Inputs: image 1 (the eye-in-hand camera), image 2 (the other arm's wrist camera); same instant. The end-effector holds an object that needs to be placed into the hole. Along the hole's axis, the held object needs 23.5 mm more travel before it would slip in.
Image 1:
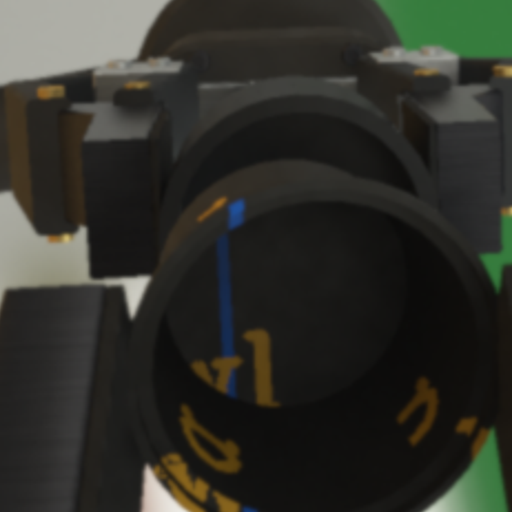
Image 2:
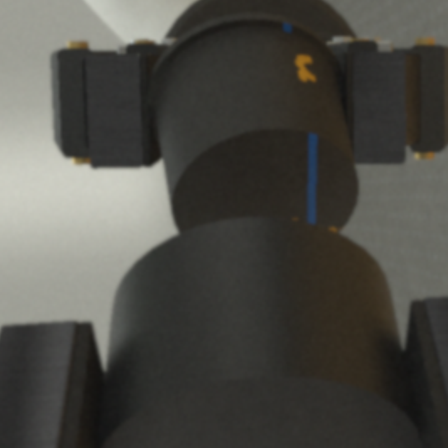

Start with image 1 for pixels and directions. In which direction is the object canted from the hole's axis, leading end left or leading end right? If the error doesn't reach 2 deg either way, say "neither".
Left

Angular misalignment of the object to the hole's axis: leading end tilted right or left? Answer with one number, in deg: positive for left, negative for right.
5

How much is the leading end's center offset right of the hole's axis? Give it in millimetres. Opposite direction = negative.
-3.0

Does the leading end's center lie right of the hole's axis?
No

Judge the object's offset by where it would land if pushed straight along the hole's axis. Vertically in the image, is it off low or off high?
Low
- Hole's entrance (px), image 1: (302, 233)
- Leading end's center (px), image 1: (287, 286)
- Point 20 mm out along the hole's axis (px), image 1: (310, 272)
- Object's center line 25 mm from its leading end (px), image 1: (318, 357)
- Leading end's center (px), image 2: (266, 202)
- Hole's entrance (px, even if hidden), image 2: (254, 315)
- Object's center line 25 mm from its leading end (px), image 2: (248, 108)
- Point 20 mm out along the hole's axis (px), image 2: (249, 215)
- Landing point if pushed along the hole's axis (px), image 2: (275, 316)
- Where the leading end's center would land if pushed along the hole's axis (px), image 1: (280, 238)
